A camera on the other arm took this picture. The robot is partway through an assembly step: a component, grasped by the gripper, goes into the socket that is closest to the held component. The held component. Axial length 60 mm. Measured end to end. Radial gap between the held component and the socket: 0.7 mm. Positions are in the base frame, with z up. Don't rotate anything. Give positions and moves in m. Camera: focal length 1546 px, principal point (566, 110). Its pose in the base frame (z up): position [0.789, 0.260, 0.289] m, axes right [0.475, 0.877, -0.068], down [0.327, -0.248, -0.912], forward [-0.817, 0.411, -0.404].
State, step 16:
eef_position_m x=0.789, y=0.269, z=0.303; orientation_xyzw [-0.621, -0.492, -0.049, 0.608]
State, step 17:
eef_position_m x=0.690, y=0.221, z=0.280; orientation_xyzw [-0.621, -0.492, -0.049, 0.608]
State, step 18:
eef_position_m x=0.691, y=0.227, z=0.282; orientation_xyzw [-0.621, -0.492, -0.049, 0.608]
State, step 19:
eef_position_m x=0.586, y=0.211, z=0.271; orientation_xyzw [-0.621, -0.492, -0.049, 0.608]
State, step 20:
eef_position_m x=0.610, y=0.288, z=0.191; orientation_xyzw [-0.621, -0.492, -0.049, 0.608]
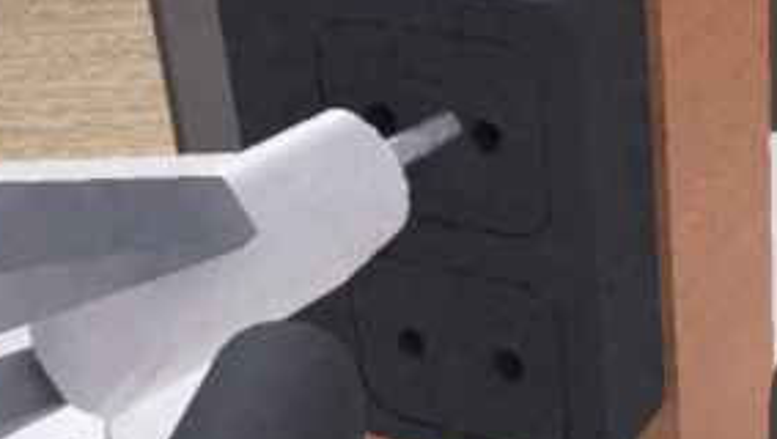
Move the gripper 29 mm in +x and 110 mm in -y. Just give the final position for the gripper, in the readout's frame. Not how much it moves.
x=0.639, y=0.178, z=0.191
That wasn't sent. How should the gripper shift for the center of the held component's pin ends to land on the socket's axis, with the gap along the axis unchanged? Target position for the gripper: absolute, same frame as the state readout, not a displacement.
x=0.608, y=0.287, z=0.192
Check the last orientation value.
[-0.621, -0.492, -0.049, 0.608]
